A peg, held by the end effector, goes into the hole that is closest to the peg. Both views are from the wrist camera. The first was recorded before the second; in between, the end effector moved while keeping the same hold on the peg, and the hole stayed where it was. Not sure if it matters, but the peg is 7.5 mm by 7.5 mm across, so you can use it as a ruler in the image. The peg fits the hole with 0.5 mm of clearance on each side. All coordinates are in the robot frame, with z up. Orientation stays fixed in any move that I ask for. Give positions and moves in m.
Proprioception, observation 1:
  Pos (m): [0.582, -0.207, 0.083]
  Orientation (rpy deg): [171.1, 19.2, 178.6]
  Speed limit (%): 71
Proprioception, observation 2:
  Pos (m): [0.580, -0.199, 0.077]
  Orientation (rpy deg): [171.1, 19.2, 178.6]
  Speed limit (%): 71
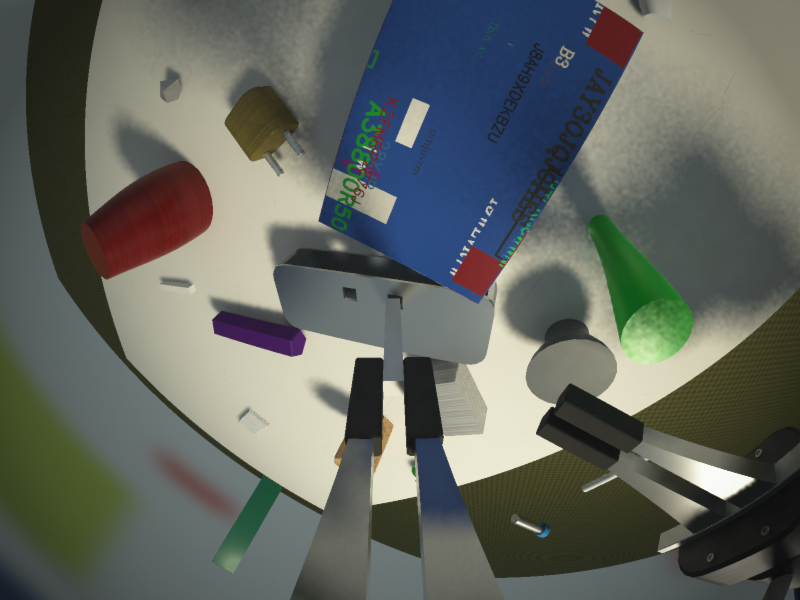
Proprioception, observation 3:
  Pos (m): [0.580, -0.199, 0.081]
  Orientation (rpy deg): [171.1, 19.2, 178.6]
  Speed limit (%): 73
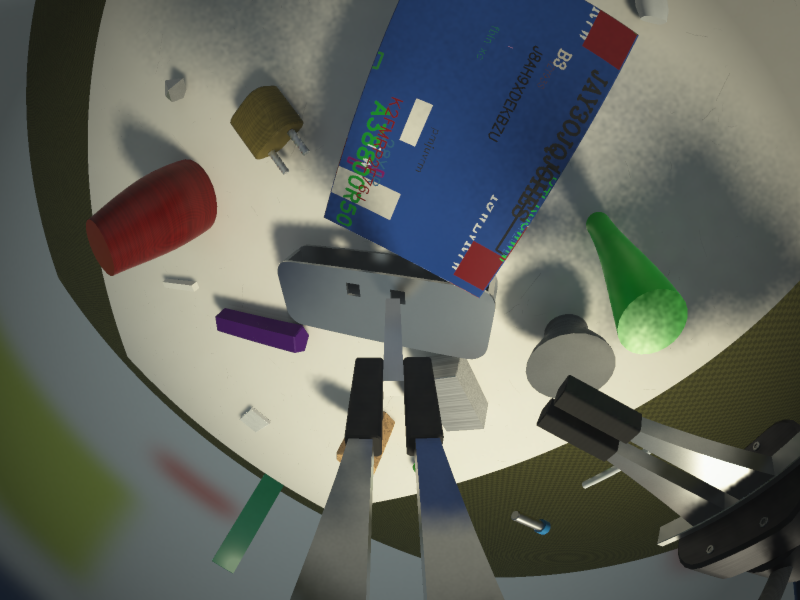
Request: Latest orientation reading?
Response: [171.1, 19.2, 178.6]
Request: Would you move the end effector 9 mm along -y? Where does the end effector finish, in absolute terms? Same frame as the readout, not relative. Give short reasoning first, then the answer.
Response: Now at [0.580, -0.199, 0.081]
Move by [0.000, -0.009, 0.000]
x: 0.580 + 0.000 = 0.580
y: -0.199 - 0.009 = -0.208
z: 0.081 + 0.000 = 0.081
Answer: [0.580, -0.208, 0.081]
